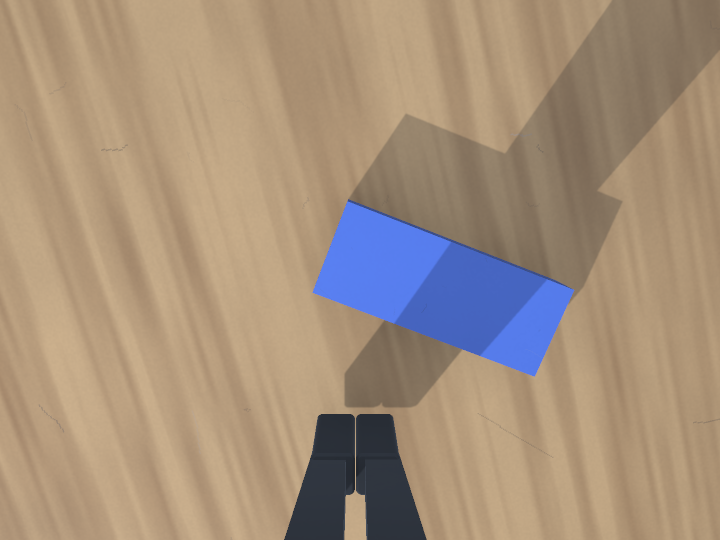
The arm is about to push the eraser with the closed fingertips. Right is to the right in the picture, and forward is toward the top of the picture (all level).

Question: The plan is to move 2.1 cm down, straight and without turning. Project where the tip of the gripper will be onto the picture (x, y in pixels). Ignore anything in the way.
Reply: [355, 398]

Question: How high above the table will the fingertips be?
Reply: -1.6 cm

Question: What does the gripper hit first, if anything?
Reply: The table

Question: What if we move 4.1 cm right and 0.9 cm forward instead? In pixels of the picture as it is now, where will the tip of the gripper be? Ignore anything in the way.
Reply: [525, 395]

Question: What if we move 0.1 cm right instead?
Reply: [359, 431]
